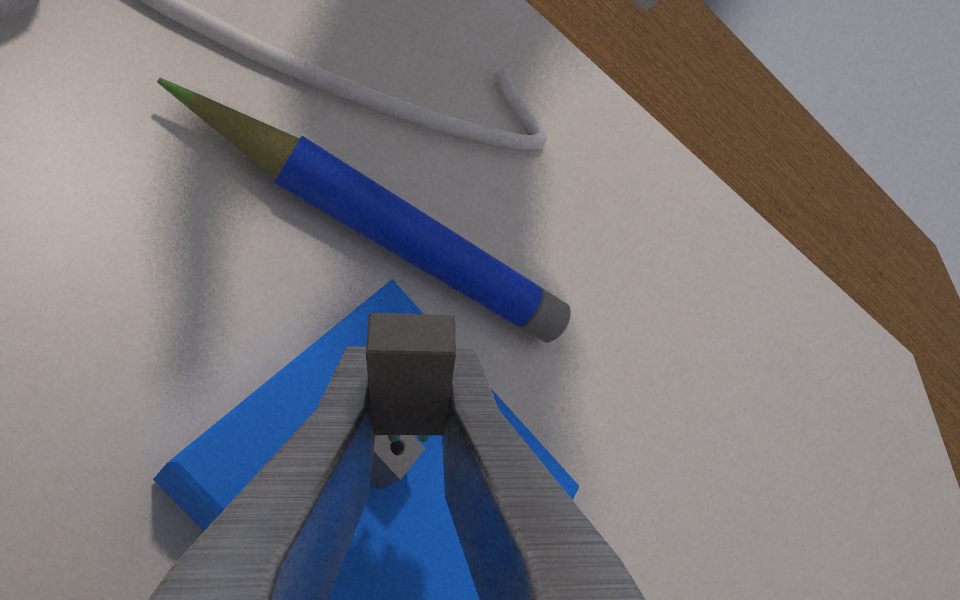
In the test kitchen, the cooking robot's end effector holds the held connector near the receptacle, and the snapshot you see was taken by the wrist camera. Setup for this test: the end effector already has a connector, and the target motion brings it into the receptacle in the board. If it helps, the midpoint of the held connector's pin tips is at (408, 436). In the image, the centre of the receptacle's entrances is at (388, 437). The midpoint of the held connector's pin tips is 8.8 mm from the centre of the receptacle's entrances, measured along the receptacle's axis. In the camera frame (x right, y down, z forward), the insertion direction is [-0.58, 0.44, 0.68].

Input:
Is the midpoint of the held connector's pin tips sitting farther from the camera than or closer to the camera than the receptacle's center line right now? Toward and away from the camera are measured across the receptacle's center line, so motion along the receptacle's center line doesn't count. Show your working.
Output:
Tip at (408, 436), receptacle at (388, 437)
Gap along the axis ≈ 8.8 mm
Pushed straight in, it lands at (384, 450)
Its miss has a component of 9.9 px closer to the camera
Scale that way ≈ 4.72 px/mm
Offset = 9.9 / 4.72 = 2.1 mm
=> closer
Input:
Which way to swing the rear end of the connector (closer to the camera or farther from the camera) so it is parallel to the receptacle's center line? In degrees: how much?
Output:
22 deg farther
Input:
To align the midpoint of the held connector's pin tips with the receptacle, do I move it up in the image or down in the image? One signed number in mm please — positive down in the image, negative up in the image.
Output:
-1.6
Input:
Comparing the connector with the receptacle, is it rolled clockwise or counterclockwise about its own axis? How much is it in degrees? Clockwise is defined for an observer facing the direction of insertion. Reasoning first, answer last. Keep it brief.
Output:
Across its tip, its midline runs from (388, 436) to (428, 436)
Matched to the receptacle, that would run from (392, 425) to (424, 448)
So it's rolled about 37° counterclockwise
=> 37 deg counterclockwise
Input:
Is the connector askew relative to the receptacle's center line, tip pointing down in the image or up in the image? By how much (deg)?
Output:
20 deg down
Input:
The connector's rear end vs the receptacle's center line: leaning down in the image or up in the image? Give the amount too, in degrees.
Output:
20 deg up
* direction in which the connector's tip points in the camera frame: [-0.10, 0.58, 0.81]
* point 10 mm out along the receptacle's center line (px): (416, 421)
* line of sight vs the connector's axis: 23 deg
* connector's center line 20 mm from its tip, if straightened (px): (475, 398)
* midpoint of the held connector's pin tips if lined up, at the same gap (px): (412, 423)
